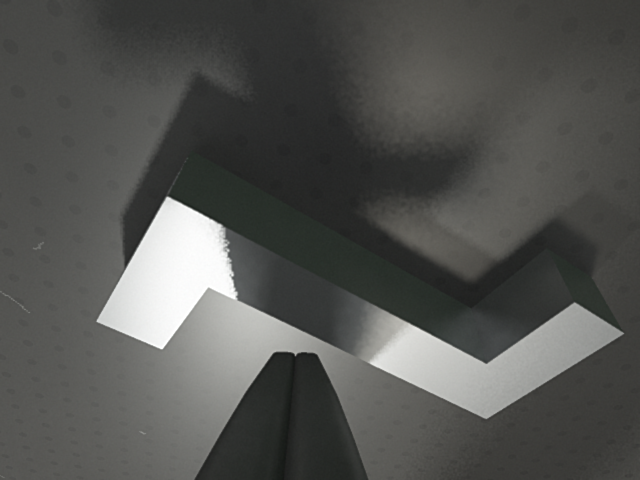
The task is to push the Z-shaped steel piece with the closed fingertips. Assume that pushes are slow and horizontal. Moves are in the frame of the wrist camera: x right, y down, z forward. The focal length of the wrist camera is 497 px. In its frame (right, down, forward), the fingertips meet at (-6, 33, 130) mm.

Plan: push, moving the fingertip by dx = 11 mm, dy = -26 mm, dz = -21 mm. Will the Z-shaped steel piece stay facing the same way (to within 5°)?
No
